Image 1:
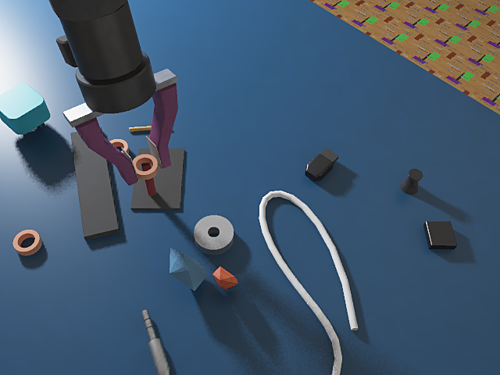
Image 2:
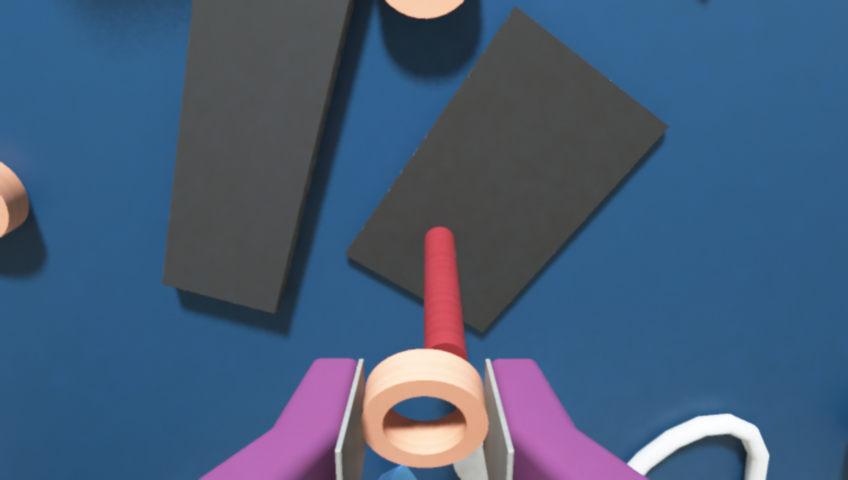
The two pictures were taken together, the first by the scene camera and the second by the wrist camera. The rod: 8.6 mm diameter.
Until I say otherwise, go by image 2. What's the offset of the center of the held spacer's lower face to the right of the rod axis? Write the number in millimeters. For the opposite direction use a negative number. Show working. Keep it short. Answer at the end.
Leading end at (424, 393), rod at (445, 360)
Gap along the axis ≈ 0.6 mm
Pushed straight on, it lands at (424, 391)
Its miss has a component of 21.6 px left
Scale that way ≈ 4.95 px/mm
Offset = 21.6 / 4.95 = 4.4 mm
Final answer: -4.4

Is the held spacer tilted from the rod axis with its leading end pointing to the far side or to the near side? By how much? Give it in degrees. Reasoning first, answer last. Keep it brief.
If it were straight, the held spacer would be seen about 44° from end-on
It's seen about 46° from end-on
Its back end leans 46 - 44 = 2° to the far side, so its leading end points to the near side
Final answer: near side, 2°

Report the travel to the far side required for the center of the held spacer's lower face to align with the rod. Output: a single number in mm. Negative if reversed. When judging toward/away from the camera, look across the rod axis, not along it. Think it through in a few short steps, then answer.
Image 2: leading end at (424, 393), rod at (445, 360)
Image 1: leading end at (145, 169), rod at (145, 162)
Let g be the gap along the axis, d the offset away from image 2's camera, and s the offset to the right in image 2
s ≈ -4.4 mm
In image 2 it looks 6.4 mm out along the axis: 0.65 g + 0.76 d + 0.02 s = 6.4
In image 1 it looks -6.7 mm out along the axis: 0.63 g - 0.73 d + 0.27 s = -6.7
Solving: g = 0.6 mm, d = 8.0 mm
Final answer: -8.0
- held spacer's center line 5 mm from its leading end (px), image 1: (144, 166)
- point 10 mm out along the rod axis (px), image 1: (143, 155)
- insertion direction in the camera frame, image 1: [-0.03, 0.58, 0.82]
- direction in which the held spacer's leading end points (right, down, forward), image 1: [-0.06, 0.55, 0.83]
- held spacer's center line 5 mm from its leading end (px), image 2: (424, 412)
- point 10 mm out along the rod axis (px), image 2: (447, 397)
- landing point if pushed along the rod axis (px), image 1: (145, 169)
